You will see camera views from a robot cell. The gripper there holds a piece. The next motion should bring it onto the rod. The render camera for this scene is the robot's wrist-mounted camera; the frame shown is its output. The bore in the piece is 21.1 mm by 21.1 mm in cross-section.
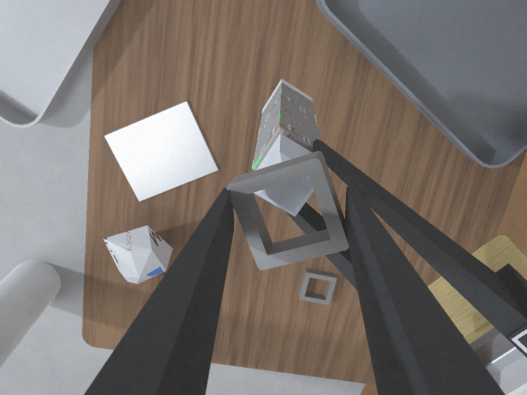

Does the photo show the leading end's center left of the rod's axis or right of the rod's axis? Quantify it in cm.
Right, 0.12 cm

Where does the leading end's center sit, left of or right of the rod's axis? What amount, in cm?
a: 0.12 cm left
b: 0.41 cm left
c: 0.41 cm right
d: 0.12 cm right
d

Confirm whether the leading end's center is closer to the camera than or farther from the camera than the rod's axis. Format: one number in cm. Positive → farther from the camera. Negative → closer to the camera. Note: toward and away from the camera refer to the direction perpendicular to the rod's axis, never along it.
+0.28

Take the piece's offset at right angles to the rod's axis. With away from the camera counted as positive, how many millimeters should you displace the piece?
-2.8 mm

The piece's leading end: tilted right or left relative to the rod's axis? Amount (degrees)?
Right, 9 degrees

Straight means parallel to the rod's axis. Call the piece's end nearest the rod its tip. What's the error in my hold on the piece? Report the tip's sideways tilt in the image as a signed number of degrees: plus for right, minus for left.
9°

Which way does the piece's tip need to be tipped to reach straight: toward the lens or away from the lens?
Toward the lens, by 5°.

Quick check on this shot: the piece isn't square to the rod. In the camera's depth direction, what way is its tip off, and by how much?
Away from the camera, 5°

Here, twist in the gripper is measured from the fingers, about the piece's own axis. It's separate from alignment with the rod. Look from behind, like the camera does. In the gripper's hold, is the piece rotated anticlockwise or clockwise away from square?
It's rotated anticlockwise by 19 degrees.
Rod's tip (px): (287, 187)
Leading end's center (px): (291, 206)
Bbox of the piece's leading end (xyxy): [232, 149, 350, 258]
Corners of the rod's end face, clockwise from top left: (281, 161), (315, 182), (293, 212), (260, 193)
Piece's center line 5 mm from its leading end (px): (289, 212)
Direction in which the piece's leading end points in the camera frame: [0.20, -0.33, 0.92]
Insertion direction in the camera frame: [0.04, -0.41, 0.91]
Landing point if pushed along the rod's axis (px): (291, 195)
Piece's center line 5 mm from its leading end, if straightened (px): (291, 213)
